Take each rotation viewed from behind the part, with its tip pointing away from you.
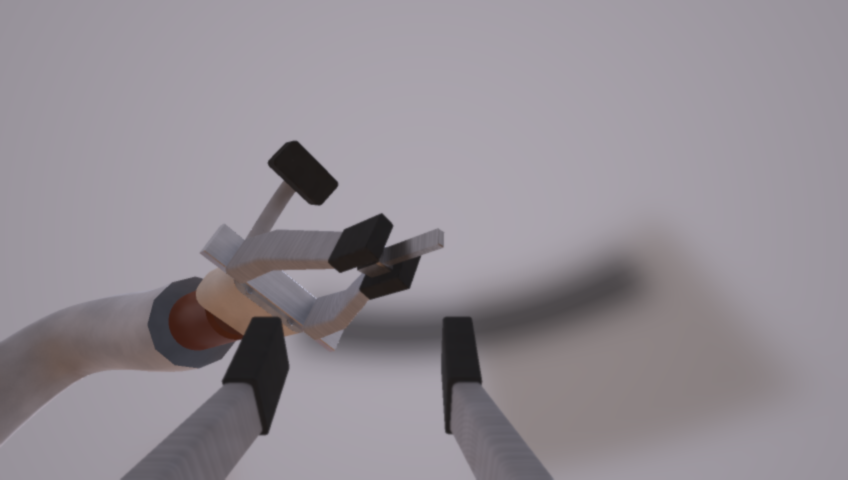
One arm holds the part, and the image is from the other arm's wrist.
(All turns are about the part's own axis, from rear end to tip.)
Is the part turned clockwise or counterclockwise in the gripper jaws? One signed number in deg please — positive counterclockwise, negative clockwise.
-18

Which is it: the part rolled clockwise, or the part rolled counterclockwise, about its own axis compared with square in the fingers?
clockwise
